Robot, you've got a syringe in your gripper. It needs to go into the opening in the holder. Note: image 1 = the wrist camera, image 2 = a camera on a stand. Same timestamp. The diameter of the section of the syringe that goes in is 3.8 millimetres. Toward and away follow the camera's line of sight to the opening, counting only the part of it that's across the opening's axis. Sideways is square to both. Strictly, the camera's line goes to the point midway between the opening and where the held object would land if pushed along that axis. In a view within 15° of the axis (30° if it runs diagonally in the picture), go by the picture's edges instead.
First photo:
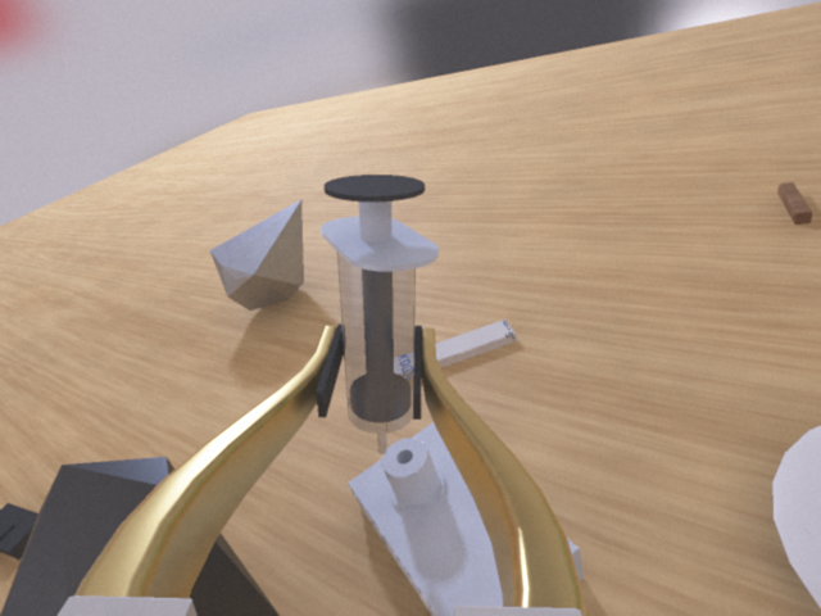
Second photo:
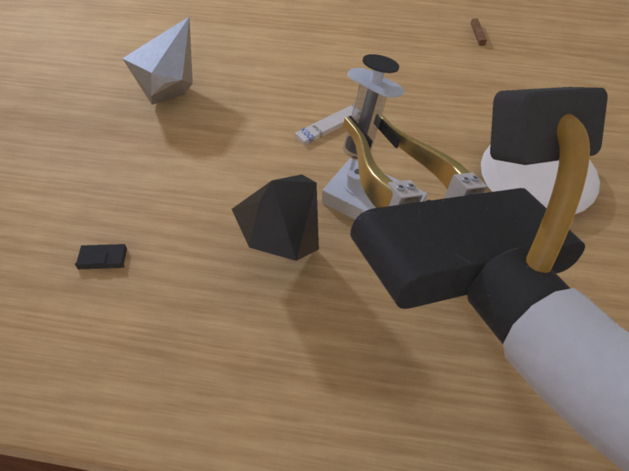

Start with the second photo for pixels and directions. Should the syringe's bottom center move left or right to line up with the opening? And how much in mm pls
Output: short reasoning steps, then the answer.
Bottom at (351, 169), opening at (357, 171)
Gap along the axis ≈ 6.1 mm
Pushed straight in, it lands at (351, 174)
Its miss has a component of 6.4 px left
Scale that way ≈ 1.18 px/mm
Offset = 6.4 / 1.18 = 5.4 mm
Answer: Right, 5.4 mm
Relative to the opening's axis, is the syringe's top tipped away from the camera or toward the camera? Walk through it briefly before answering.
Bottom at (351, 169)
50 mm back along its center line: (366, 117)
If it were straight, that would be at (353, 124)
The difference has a component of 10.3 px away from the camera
At about 0.88 px/mm, that's 10.3 / 0.88 = 11.7 mm
Its top leans asin(11.7 / 50) = 14° that way, so its bottom points toward the camera
Answer: Away
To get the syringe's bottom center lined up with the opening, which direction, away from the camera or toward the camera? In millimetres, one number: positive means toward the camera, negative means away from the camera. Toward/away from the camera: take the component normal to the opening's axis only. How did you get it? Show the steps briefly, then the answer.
The second photo: bottom at (351, 169), opening at (357, 171)
The first photo: bottom at (382, 451), opening at (404, 456)
Let g be the gap along the axis, d the offset away from the second photo's camera, and s the offset to the right in the second photo
s ≈ -5.4 mm
In the second photo it looks 1.2 mm out along the axis: 0.68 g + 0.73 d + 0.01 s = 1.2
In the first photo it looks -6.6 mm across the axis (right is positive): 0.74 d + 0.68 s = -6.6
Solving: g = 6.1 mm, d = -4.0 mm
Answer: -4.0
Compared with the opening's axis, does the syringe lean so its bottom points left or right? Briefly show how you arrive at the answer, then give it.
Bottom at (351, 169)
50 mm back along its center line: (366, 117)
If it were straight, that would be at (353, 124)
The difference has a component of 11.7 px right
At about 1.3 px/mm, that's 11.7 / 1.3 = 9.0 mm
Its top leans asin(9.0 / 50) = 10° that way, so its bottom points left
Answer: Left
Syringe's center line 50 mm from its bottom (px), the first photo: (378, 330)
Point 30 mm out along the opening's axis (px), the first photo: (380, 399)
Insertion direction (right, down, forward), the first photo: [0.27, 0.80, 0.53]
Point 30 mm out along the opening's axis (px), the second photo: (359, 146)
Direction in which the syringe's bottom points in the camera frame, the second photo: [-0.19, 0.74, 0.64]
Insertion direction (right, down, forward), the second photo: [0.01, 0.59, 0.80]
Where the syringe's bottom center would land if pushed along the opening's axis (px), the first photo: (387, 462)
